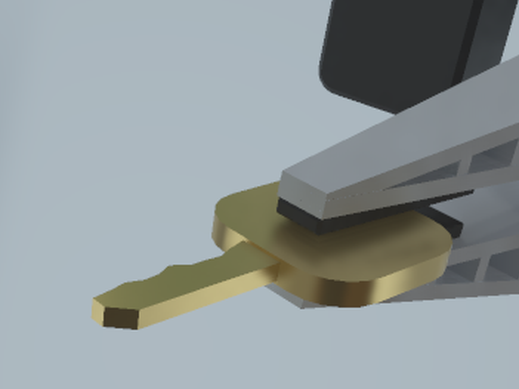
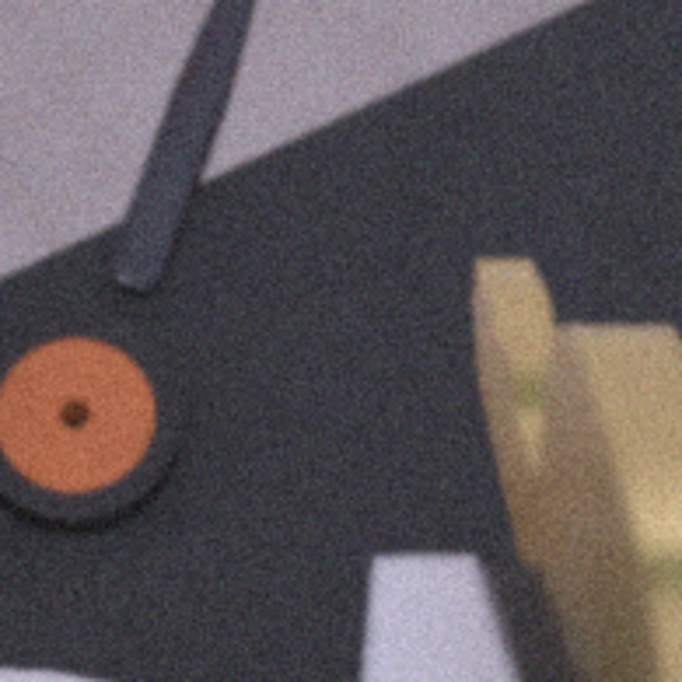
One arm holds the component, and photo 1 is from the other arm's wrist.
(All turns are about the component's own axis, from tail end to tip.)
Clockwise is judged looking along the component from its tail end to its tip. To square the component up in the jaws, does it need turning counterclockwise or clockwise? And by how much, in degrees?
0 degrees
